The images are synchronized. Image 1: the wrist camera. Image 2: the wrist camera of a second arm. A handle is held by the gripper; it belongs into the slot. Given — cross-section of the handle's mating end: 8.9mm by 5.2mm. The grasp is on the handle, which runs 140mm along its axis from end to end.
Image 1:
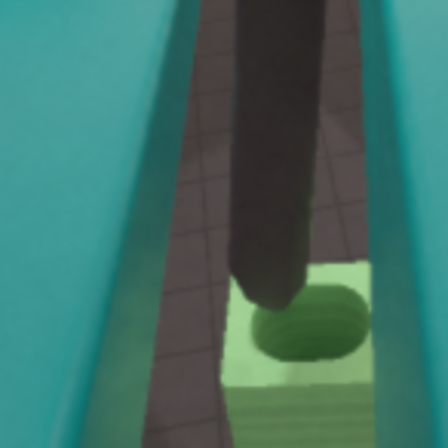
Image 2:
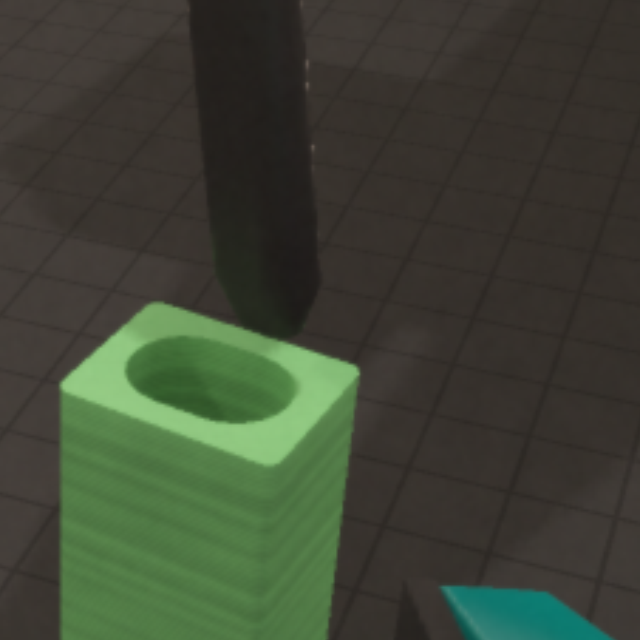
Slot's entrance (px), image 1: (310, 321)
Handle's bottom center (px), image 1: (266, 295)
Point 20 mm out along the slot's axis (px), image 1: (288, 181)
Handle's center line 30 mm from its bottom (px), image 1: (277, 72)
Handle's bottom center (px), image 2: (271, 324)
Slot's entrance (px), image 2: (209, 378)
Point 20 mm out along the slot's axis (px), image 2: (223, 142)
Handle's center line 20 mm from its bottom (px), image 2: (249, 67)
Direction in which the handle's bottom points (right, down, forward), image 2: [0.17, 0.85, 0.49]
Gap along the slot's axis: 6 mm
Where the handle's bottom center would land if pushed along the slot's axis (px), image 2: (265, 386)
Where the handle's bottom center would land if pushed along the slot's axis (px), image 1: (272, 333)

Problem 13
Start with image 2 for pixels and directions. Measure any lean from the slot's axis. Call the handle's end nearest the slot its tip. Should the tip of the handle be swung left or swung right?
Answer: It should be swung left.

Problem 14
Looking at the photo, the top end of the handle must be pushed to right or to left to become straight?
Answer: right

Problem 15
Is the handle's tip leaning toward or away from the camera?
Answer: It's leaning toward the camera.

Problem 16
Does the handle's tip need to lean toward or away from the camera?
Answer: It needs to lean away from the camera.

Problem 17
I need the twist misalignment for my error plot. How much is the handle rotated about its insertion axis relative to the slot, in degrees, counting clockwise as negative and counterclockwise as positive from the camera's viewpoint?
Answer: -21°

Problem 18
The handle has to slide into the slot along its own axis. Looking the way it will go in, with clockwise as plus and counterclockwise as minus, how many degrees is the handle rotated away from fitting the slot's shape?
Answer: +21°

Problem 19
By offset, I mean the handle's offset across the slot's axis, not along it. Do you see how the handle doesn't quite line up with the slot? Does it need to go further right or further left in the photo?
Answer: It needs to go further left.

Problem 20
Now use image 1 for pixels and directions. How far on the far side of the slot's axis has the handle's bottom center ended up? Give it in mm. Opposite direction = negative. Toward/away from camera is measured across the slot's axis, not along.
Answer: 0
